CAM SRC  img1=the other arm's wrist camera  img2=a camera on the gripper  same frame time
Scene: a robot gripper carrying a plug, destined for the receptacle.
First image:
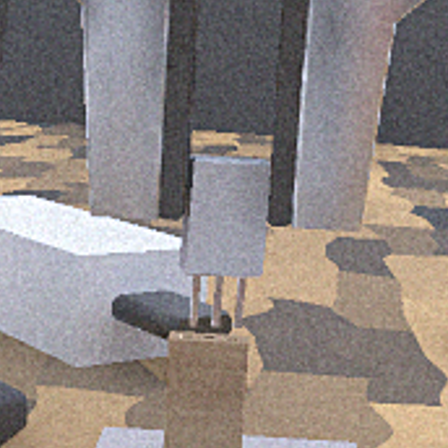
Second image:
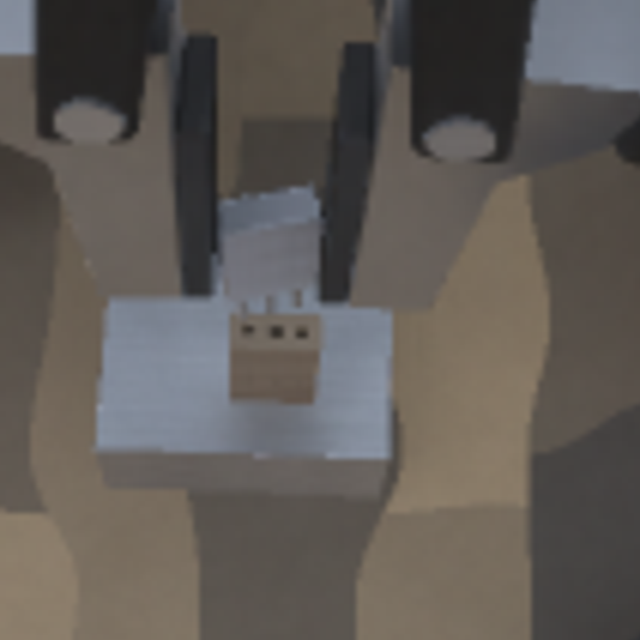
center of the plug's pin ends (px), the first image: [215, 326]
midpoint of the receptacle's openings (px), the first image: [209, 337]
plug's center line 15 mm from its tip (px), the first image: [227, 192]
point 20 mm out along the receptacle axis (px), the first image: [220, 159]
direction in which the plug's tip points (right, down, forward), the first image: [-0.11, 0.94, 0.31]
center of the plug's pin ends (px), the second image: [269, 309]
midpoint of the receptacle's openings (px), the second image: [275, 331]
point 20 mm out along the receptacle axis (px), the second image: [281, 232]
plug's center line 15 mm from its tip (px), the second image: [268, 231]
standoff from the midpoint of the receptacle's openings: 1.7 mm
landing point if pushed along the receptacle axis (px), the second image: [269, 316]
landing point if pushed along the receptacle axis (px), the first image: [214, 341]
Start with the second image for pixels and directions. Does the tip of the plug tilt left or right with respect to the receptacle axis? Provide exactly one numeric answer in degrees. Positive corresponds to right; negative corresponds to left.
2
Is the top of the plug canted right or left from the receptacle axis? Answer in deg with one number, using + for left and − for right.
2
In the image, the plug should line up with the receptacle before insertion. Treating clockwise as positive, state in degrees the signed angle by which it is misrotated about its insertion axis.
-15°
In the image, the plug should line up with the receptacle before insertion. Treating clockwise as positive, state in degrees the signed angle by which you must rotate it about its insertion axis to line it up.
+15°
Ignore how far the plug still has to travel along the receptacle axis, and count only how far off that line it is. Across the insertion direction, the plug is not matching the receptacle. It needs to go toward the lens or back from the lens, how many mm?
Toward the lens, 1.5 mm.
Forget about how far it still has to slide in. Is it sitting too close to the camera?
No
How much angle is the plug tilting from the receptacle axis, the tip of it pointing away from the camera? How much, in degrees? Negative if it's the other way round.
-1
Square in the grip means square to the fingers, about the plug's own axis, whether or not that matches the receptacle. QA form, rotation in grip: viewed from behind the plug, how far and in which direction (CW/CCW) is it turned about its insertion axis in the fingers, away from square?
15° CCW
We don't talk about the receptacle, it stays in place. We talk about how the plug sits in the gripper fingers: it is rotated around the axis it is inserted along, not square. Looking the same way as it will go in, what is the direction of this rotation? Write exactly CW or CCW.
CCW
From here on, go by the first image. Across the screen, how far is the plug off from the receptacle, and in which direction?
0.6 mm to the right
